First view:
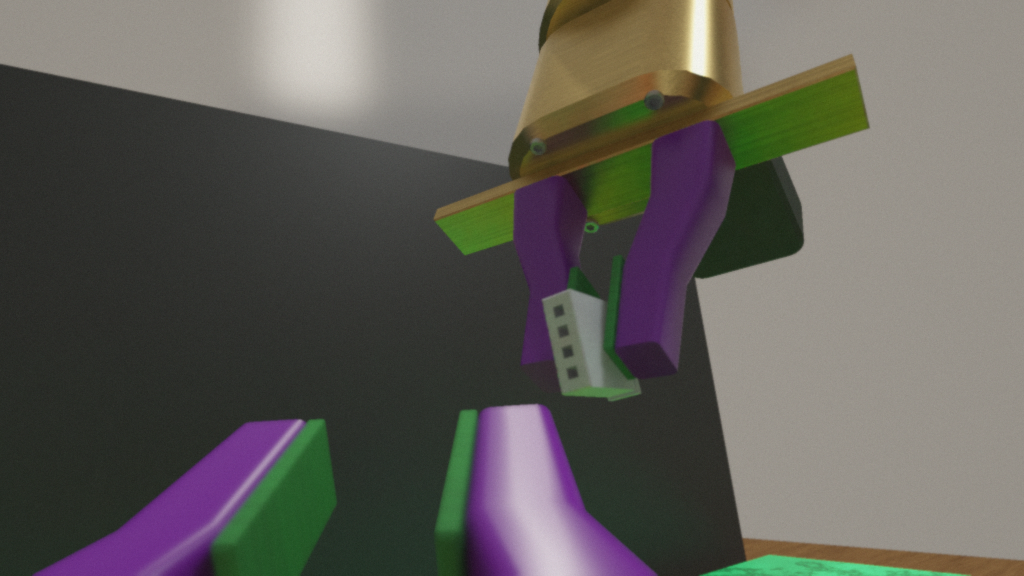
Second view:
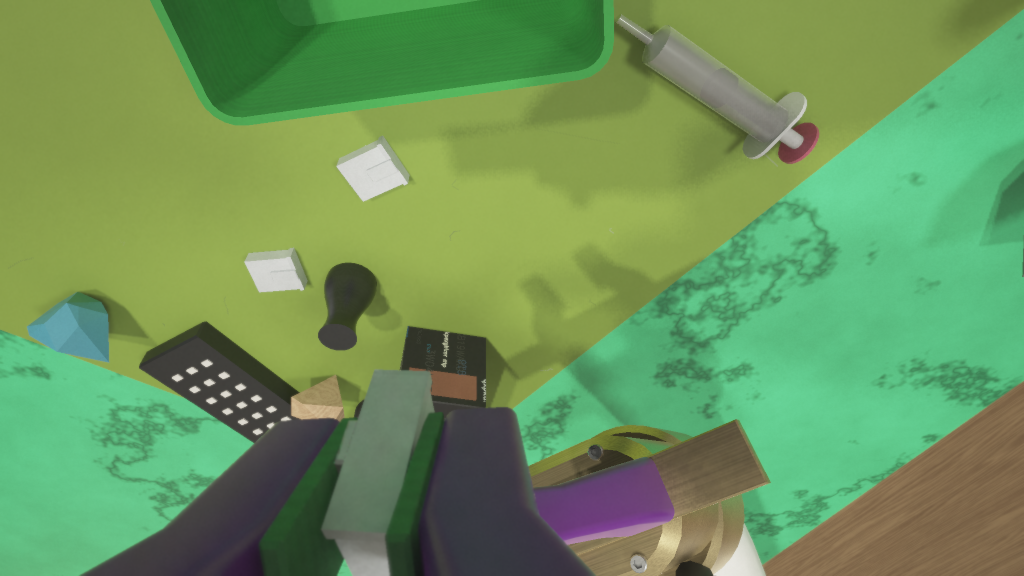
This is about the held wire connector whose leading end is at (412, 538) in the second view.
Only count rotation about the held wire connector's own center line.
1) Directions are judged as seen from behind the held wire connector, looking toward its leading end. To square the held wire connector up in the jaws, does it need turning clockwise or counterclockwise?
Counterclockwise
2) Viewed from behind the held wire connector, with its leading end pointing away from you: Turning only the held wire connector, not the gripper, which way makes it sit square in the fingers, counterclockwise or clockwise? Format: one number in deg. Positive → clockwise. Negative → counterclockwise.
-6
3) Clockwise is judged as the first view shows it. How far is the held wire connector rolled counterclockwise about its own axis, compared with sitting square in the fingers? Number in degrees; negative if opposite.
6
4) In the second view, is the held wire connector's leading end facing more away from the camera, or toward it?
Away
